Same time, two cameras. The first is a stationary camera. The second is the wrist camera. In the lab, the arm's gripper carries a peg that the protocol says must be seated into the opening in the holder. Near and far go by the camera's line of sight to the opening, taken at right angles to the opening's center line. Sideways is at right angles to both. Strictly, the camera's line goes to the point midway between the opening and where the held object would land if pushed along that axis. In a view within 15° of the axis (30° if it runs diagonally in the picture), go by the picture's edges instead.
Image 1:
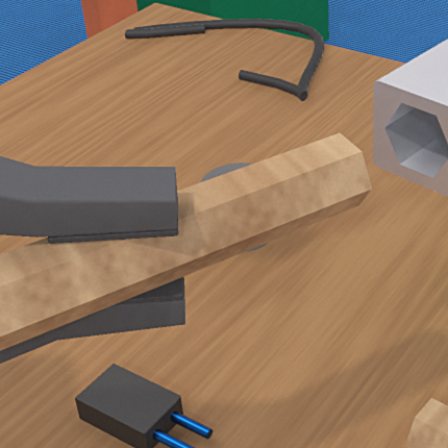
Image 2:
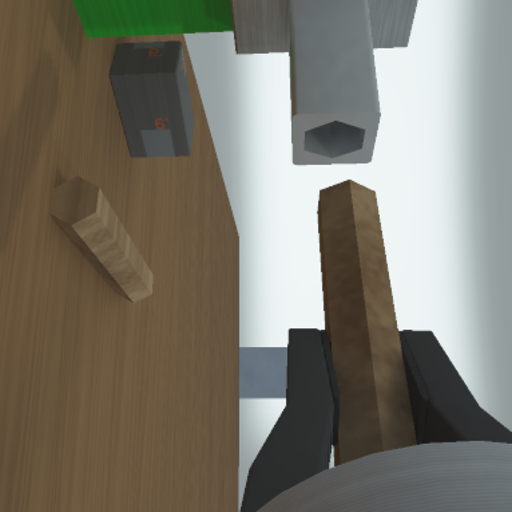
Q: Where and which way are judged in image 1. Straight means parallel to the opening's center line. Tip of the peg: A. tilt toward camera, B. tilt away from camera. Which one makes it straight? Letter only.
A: B
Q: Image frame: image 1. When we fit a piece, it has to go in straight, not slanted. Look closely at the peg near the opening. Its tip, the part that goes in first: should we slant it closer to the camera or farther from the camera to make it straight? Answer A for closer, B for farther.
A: B
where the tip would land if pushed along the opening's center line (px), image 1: [408, 130]
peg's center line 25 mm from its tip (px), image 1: [258, 204]
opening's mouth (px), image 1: [417, 140]
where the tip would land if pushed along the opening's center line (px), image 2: [340, 134]
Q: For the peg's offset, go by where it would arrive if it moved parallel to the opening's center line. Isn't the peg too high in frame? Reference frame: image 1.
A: Yes
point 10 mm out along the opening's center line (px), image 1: [393, 156]
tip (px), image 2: [345, 201]
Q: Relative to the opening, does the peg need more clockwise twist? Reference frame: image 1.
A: No.
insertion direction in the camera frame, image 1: [0.65, -0.43, 0.63]
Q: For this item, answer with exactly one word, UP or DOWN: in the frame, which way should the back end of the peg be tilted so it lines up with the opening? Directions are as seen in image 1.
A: DOWN
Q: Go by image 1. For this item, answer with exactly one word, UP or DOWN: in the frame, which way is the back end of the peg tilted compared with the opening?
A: UP
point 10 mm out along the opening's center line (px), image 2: [335, 167]
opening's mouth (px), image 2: [333, 140]
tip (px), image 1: [349, 169]
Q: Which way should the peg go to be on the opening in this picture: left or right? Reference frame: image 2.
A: left
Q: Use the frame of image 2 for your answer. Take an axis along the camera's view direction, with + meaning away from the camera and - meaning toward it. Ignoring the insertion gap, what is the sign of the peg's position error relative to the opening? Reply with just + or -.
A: -
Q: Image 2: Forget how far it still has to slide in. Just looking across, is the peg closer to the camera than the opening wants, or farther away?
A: closer
